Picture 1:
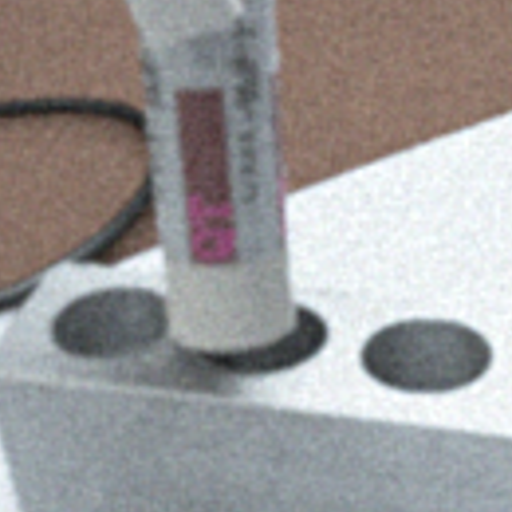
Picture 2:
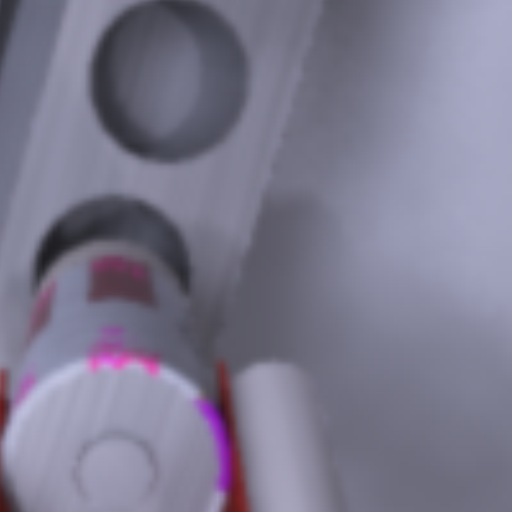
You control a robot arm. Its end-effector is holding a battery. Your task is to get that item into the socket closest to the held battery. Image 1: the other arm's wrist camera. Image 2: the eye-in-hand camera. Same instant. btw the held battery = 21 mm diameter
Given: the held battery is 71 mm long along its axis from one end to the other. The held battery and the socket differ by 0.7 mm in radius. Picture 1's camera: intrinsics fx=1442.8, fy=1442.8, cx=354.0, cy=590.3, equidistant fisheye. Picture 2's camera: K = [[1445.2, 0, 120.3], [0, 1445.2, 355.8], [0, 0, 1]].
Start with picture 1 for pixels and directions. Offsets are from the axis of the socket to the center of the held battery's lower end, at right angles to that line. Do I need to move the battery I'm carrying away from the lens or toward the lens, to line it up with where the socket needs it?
I need to move it toward the lens.
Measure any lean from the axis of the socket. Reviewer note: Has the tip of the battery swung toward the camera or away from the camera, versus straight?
The tip has swung 11° toward the camera.
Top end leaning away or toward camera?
away
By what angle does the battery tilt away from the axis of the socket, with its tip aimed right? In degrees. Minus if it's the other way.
-1
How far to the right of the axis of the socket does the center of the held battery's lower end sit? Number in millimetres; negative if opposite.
-5.0
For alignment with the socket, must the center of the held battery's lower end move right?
Yes
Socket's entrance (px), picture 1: (264,336)
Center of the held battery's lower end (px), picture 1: (232,326)
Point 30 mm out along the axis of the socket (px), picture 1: (248,179)
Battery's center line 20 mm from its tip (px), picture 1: (222,213)
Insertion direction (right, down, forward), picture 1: [0.04, 0.71, 0.71]
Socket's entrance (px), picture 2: (112,276)
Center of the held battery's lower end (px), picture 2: (110,315)
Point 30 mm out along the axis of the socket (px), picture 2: (163,319)
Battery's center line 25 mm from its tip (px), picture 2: (111,356)
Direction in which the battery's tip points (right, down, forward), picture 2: [-0.01, -0.23, 0.97]
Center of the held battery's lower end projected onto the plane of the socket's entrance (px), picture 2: (107,312)
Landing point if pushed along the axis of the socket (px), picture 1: (234,335)
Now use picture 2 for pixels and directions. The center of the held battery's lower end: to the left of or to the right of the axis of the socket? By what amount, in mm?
Left, 0.7 mm
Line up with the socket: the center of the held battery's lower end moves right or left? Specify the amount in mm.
Right, 0.7 mm
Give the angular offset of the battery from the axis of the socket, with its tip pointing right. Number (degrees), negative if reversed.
11
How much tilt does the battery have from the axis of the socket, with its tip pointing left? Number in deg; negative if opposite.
-11
